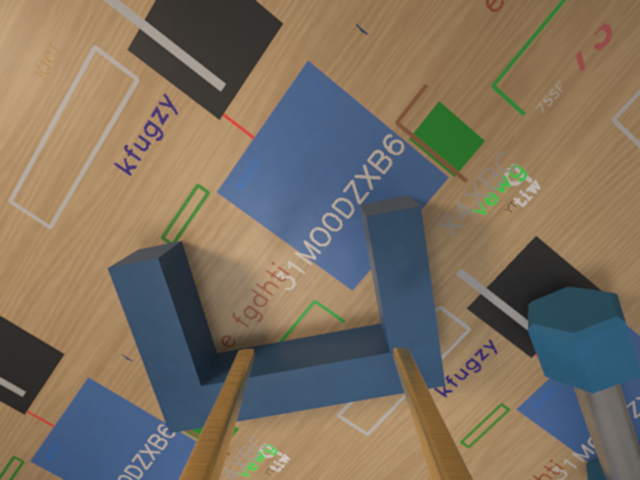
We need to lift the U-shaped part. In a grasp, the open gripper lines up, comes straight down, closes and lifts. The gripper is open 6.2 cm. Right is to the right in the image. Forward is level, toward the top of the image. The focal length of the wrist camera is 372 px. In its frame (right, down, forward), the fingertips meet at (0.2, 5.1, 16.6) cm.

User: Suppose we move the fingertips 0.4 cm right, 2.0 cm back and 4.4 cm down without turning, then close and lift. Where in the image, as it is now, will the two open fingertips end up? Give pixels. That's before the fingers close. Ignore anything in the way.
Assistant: (276, 341) and (384, 340)

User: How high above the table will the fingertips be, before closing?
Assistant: 3.1 cm

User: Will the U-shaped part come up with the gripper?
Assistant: No.

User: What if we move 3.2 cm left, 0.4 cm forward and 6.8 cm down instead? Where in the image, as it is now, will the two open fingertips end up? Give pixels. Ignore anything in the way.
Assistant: (220, 286) and (320, 285)

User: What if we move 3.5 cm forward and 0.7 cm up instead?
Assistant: (247, 286) and (401, 284)

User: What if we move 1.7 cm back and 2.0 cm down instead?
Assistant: (262, 361) and (384, 360)
